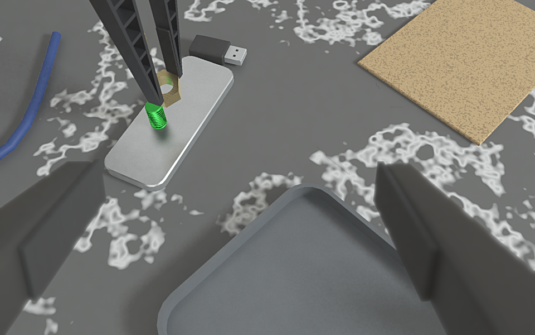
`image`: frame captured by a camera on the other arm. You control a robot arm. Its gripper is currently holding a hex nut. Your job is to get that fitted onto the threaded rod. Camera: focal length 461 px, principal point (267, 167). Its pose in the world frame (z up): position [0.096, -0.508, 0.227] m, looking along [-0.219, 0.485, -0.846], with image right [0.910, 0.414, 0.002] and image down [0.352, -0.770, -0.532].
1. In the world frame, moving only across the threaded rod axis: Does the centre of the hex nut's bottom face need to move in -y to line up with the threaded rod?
Yes
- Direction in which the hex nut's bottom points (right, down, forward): [-0.01, 0.35, 0.94]
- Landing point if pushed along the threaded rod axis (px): (170, 109)
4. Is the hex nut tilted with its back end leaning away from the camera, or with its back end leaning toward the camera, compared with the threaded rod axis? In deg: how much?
Toward, 11.0°
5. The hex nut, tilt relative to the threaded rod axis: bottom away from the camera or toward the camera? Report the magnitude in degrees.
Away, 11.0°
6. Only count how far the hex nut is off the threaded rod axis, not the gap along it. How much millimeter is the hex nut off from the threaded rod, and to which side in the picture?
8.7 mm to the right
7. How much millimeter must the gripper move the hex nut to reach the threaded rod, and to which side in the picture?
8.7 mm to the left
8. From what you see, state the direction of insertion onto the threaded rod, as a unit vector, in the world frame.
[0.00, 0.00, -1.00]
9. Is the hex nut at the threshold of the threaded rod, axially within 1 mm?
No
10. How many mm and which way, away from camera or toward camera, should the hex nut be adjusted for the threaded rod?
6.6 mm away from the camera.
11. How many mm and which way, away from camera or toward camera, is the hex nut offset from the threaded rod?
6.6 mm toward the camera.
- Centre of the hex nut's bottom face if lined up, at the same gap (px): (147, 88)
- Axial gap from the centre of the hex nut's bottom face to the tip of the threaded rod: 14.4 mm
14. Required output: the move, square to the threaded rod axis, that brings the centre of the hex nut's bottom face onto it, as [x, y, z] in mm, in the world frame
[-10.9, -1.3, 0.0]
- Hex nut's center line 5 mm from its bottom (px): (164, 88)
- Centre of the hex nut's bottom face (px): (166, 92)
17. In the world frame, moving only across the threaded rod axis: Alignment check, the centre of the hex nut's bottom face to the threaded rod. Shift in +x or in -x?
-x
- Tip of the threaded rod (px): (153, 105)
